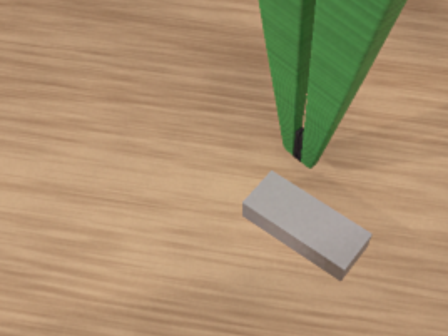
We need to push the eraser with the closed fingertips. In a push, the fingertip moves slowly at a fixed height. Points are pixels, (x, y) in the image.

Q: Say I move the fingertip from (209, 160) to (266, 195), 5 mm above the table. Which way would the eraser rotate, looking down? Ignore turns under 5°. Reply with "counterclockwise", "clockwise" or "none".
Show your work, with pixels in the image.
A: In the image, it goes mostly right.
The center of mass is at (305, 224).
The push's line passes through the center of mass.
Pushing right, through the center of mass, slides it with almost no turn.
Answer: none
